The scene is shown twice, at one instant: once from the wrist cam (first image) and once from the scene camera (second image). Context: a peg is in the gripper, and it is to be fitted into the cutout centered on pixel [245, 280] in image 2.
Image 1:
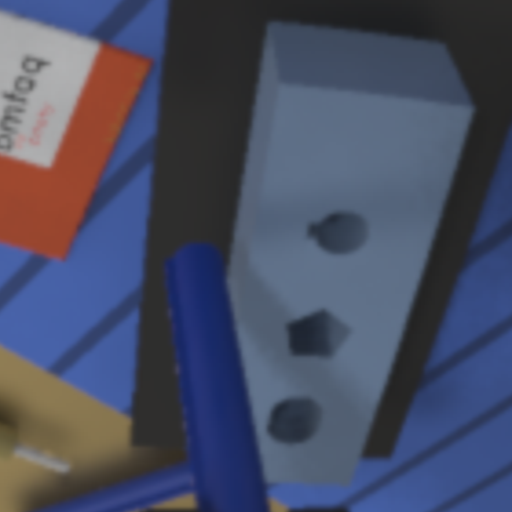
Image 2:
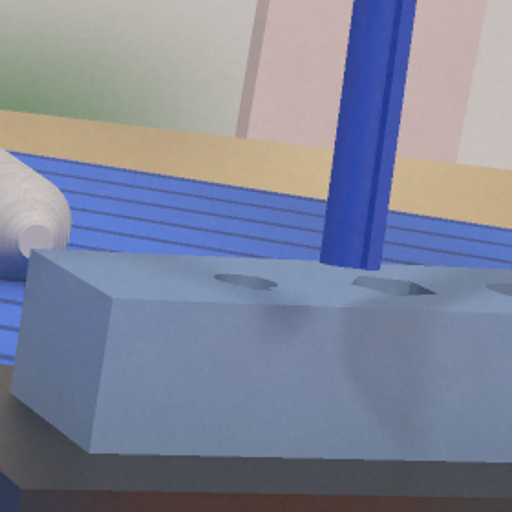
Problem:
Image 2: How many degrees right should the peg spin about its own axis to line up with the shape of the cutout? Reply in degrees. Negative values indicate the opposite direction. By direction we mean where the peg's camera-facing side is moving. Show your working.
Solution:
Across its tip, its midline runs from (324, 264) to (374, 265)
Matched to the cutout, that would run from (323, 263) to (376, 265)
So it's rolled about 6° right
So: -6
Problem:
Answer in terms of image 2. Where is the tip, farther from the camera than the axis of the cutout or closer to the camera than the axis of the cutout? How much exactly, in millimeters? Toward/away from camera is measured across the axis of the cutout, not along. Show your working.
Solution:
Image 2: tip at (349, 264), cutout at (245, 280)
Image 1: tip at (197, 262), cutout at (342, 234)
Let g be the gap along the axis, d the offset away from image 2's camera, and s the offset to the right in image 2
s ≈ 14.8 mm
In image 2 it looks 4.4 mm out along the axis: 0.98 g + 0.19 d = 4.4
In image 1 it looks -25.6 mm across the axis (right is positive): 0.65 d - 0.76 s = -25.6
Solving: g = 8.8 mm, d = -22.1 mm
So: closer, 22.1 mm
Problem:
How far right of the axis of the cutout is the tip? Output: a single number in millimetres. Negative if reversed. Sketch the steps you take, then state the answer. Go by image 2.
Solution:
Tip at (349, 264), cutout at (245, 280)
Gap along the axis ≈ 8.8 mm
Pushed straight in, it lands at (339, 322)
Its miss has a component of 99.1 px right
Scale that way ≈ 6.69 px/mm
Offset = 99.1 / 6.69 = 14.8 mm
So: 14.8
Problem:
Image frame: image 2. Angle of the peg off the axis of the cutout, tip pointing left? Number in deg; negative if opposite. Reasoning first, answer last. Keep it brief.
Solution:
Tip at (349, 264)
30 mm back along its center line: (377, 59)
If it were straight, that would be at (386, 61)
The difference has a component of 9.7 px left
At about 7.16 px/mm, that's 9.7 / 7.16 = 1.4 mm
Its tail end leans asin(1.4 / 30) = 3° that way, so its tip points right
So: -3
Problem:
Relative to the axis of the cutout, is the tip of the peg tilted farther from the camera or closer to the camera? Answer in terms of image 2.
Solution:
closer
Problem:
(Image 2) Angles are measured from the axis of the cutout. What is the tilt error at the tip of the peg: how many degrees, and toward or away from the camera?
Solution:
4° toward the camera
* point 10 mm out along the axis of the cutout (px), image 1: (349, 268)
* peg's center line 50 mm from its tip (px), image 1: (234, 486)
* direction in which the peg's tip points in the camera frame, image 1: [-0.10, -0.77, 0.63]
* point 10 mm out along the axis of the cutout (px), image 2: (256, 218)
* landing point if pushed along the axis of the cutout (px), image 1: (197, 231)
